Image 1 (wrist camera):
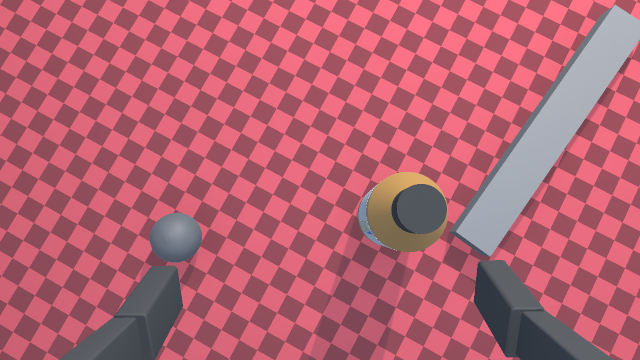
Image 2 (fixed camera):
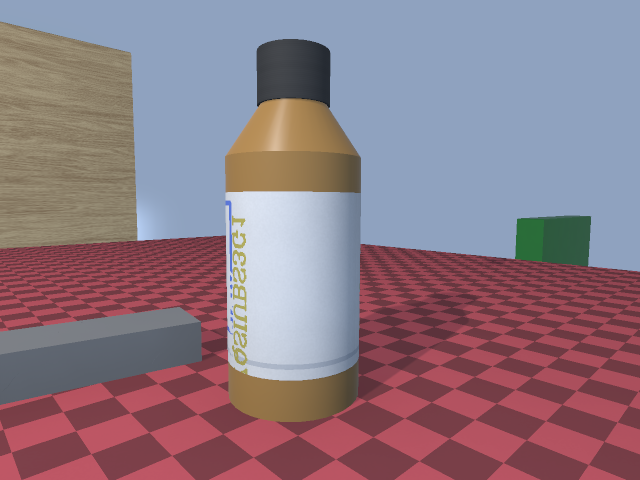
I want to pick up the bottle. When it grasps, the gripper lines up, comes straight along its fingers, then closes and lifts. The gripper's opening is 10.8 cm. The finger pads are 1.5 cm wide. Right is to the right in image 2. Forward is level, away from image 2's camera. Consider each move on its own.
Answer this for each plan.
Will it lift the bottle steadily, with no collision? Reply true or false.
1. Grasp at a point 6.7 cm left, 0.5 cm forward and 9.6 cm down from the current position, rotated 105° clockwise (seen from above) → true
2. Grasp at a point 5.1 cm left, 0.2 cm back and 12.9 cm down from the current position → true
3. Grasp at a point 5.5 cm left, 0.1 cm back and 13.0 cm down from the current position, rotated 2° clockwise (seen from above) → true
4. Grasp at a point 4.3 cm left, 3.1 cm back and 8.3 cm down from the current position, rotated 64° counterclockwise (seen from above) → false
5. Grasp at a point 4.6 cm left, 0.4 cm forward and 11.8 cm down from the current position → false
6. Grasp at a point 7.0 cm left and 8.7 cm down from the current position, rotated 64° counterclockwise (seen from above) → false
